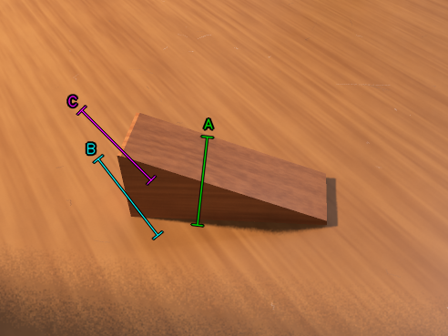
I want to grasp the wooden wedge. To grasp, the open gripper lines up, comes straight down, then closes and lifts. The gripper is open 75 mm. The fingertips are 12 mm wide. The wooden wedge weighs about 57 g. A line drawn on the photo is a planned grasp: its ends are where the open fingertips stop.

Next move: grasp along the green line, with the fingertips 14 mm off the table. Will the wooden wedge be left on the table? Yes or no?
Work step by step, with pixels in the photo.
Open fingertips: [197, 225] and [207, 137]
Way in: clear.
The fingers overlap it by 18 mm from their tips.
Width at the pads: 40 mm
Once gripped, the pads press on it about 5° from head-on.
Weight: about 57 g
Center of mass: [202, 176], 0 mm horizontally from the middle of where it's gripped
The pads can hold that.
Answer: No
